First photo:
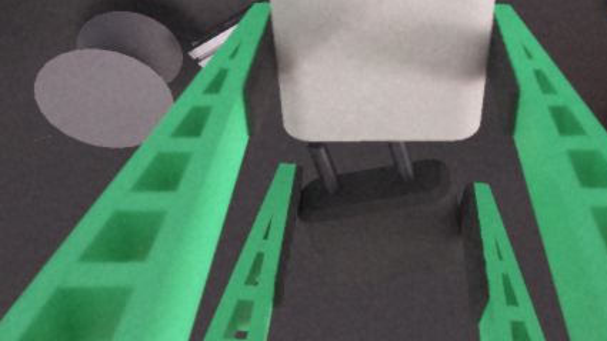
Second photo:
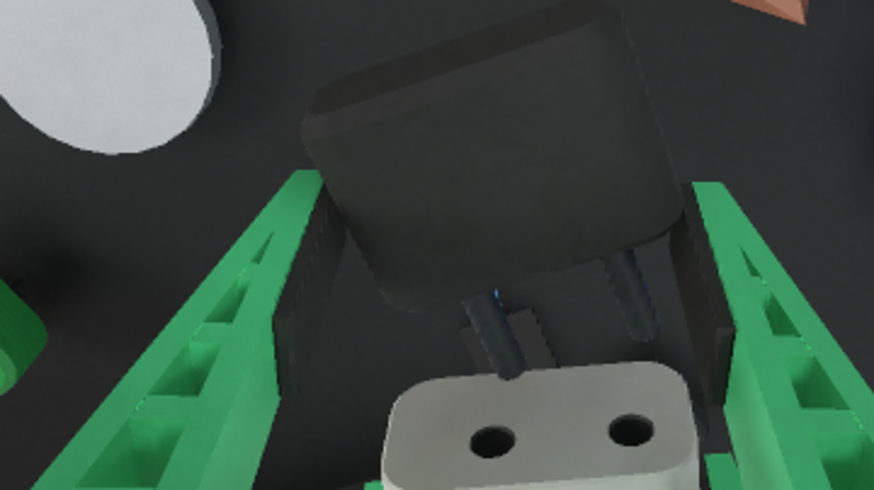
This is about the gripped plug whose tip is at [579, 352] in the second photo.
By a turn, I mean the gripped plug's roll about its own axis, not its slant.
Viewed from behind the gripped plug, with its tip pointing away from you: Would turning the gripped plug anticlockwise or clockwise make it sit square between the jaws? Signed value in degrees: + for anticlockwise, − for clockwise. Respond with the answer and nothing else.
0
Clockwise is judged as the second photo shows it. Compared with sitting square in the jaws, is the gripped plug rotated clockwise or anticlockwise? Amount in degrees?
0°
